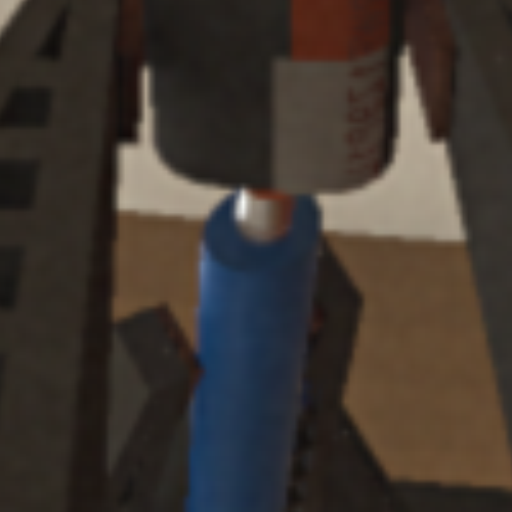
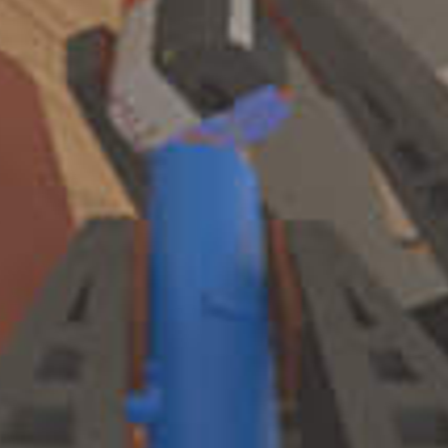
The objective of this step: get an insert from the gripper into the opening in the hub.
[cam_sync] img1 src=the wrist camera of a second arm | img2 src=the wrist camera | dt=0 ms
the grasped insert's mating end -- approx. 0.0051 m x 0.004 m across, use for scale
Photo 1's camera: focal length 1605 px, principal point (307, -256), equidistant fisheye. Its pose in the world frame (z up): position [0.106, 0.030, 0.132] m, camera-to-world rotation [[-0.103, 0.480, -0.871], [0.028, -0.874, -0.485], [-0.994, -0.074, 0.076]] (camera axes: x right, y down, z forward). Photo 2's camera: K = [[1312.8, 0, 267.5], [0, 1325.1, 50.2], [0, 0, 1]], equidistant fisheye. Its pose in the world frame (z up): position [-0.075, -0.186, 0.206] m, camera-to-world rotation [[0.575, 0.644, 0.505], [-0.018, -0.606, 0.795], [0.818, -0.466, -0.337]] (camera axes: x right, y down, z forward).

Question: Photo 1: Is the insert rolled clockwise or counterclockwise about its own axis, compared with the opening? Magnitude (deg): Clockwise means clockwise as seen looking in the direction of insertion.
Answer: Hard to tell from this view: probably between 20 deg counterclockwise and 48 deg counterclockwise. I'd look again from closer, or from another side.
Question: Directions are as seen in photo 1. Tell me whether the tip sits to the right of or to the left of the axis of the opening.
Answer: Right
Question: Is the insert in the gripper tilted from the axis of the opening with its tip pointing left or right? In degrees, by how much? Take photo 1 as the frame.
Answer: 4 deg right
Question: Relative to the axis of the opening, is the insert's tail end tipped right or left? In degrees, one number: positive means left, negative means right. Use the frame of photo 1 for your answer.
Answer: 4
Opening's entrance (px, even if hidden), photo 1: (245, 122)
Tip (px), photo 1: (267, 181)
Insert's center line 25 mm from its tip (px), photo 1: (251, 355)
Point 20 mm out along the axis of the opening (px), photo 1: (248, 277)
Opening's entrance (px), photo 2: (216, 98)
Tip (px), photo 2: (201, 143)
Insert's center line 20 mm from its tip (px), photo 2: (206, 266)
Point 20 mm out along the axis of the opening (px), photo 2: (211, 217)
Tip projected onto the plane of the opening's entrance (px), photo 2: (203, 105)
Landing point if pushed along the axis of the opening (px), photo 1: (267, 125)
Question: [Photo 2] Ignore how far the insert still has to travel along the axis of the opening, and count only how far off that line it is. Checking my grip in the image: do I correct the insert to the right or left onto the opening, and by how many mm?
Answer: Right, 1.4 mm
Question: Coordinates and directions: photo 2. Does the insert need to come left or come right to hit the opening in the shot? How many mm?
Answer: Right, 1.4 mm
